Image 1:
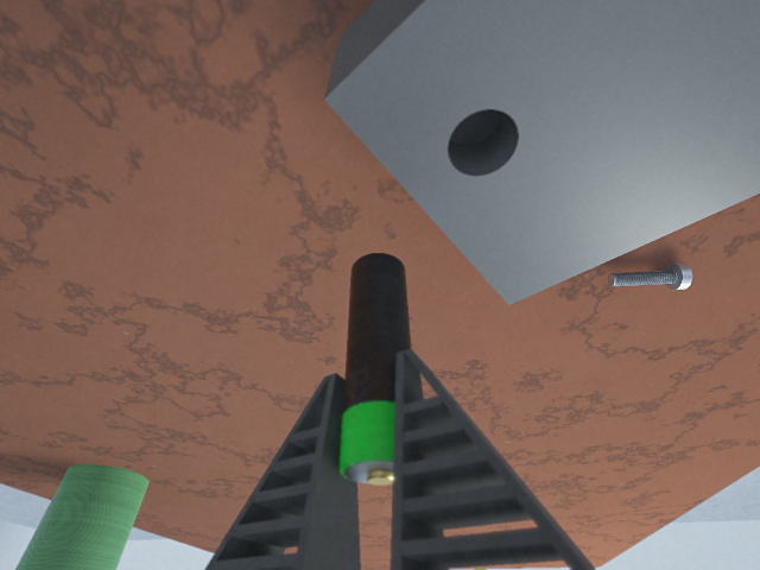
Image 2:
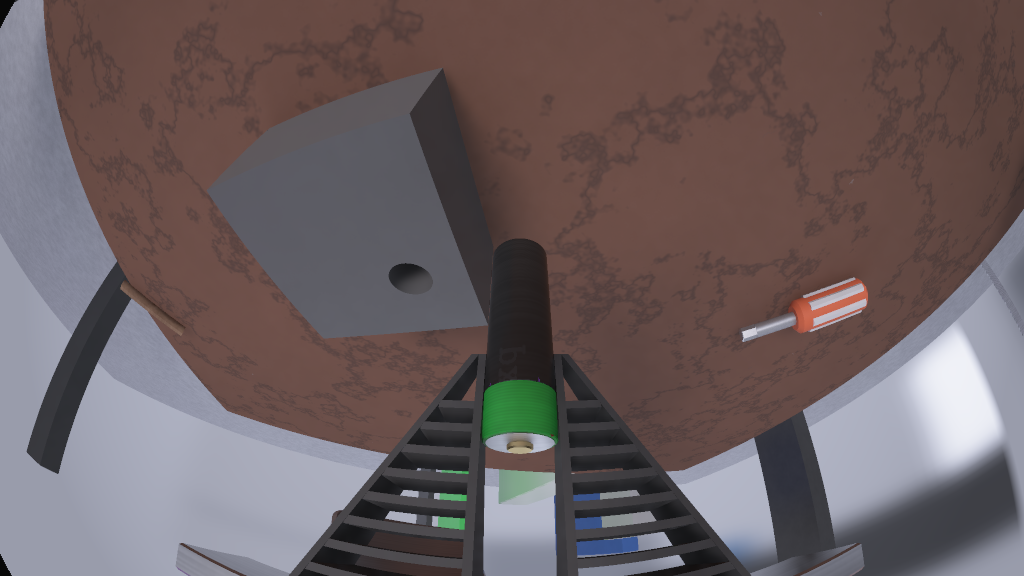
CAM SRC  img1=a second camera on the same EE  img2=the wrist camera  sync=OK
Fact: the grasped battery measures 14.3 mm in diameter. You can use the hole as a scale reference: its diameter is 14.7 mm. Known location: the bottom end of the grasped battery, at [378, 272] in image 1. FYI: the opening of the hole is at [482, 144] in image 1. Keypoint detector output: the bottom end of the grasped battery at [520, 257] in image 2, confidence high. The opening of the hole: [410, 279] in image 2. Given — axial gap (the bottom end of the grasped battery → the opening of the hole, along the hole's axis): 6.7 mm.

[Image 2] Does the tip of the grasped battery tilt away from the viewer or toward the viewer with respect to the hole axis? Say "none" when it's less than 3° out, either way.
none
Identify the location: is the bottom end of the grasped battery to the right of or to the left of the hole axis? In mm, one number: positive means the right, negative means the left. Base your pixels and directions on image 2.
30.7
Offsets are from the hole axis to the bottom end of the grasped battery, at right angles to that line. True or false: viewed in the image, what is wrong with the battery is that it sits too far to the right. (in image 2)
True
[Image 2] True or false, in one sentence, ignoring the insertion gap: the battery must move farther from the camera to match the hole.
True, it must move farther from the camera.
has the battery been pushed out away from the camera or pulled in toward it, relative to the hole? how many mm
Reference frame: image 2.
pulled in toward the camera, 22.9 mm
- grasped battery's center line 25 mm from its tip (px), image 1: [379, 352]
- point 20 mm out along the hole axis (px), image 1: [503, 198]
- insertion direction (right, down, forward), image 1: [0.01, -0.74, 0.67]
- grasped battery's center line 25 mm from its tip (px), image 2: [520, 335]
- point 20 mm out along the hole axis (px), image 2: [397, 330]
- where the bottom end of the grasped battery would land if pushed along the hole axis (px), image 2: [519, 241]
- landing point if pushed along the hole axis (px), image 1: [378, 254]
